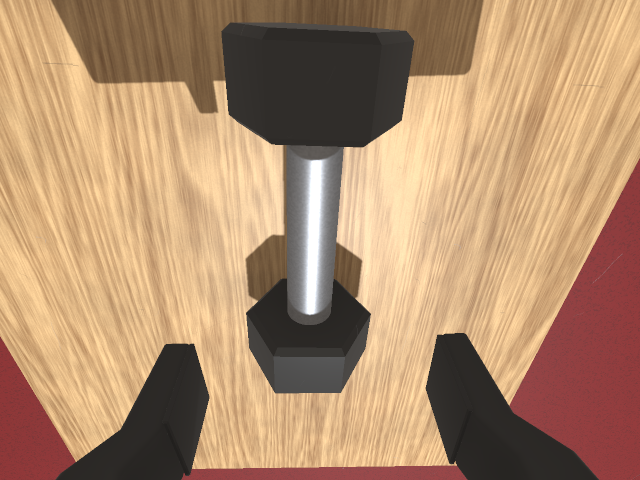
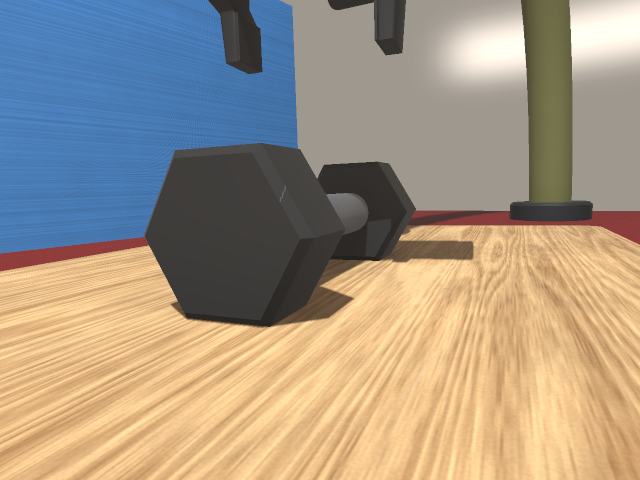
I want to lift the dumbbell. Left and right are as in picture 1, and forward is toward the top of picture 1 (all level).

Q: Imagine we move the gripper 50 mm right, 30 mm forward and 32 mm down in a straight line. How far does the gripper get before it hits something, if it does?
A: All the way
